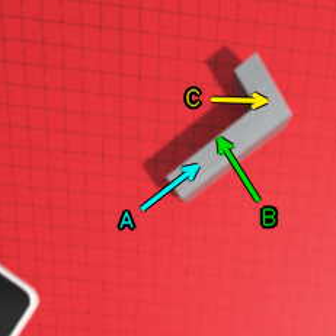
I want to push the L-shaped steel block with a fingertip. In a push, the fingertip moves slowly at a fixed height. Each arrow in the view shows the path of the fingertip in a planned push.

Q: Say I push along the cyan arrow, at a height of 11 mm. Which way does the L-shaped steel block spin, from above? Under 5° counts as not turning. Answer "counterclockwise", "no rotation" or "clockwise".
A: no rotation
